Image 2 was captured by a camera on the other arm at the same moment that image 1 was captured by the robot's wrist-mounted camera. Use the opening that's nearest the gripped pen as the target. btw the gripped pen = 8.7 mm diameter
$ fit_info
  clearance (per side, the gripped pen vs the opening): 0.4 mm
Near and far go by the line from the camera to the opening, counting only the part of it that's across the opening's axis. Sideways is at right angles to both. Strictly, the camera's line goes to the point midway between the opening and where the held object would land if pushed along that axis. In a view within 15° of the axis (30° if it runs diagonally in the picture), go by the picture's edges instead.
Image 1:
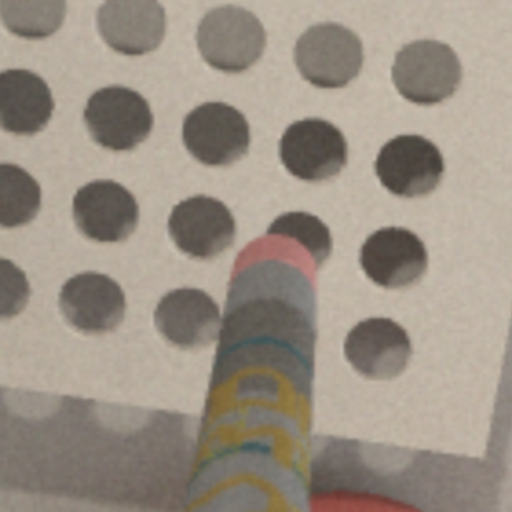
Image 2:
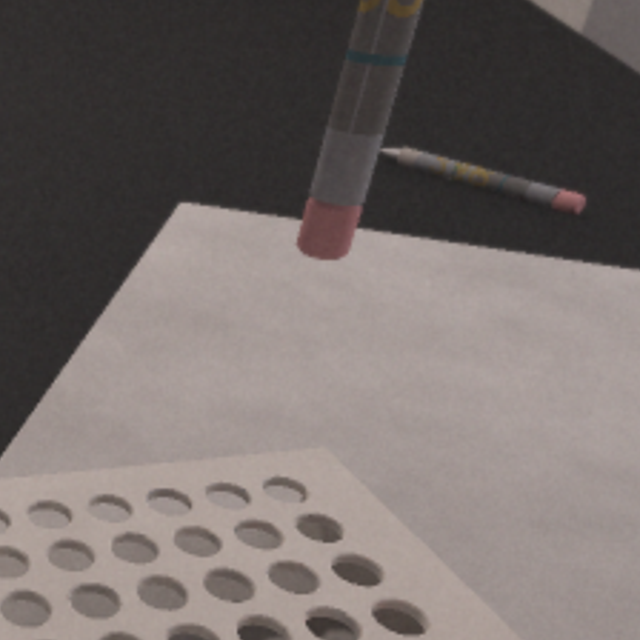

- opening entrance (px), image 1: x=312, y=152
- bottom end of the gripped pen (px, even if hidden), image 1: x=274, y=272
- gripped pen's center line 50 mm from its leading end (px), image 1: x=251, y=469
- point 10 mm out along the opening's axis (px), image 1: x=307, y=170
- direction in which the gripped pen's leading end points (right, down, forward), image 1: [-0.09, -0.20, 0.98]
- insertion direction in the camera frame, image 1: [-0.04, -0.22, 0.98]
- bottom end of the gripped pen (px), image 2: x=320, y=253
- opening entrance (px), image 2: x=258, y=533
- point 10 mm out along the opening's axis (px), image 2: x=269, y=494
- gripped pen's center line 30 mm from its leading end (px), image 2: x=370, y=77
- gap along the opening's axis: 60.8 mm
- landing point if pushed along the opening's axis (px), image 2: x=251, y=526
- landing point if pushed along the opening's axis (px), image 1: x=311, y=135
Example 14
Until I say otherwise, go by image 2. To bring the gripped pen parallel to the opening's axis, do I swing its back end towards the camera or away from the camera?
towards
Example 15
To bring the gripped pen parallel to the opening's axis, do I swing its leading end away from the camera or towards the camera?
away
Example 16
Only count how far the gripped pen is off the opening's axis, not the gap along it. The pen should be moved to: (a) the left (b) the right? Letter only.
b
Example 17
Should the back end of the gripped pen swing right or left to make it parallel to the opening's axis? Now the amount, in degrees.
left, 1°
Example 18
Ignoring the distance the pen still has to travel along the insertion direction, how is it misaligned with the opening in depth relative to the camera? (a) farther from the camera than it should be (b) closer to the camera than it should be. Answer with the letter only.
a
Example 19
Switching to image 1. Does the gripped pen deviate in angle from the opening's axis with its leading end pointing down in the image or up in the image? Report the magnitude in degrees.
down, 1°
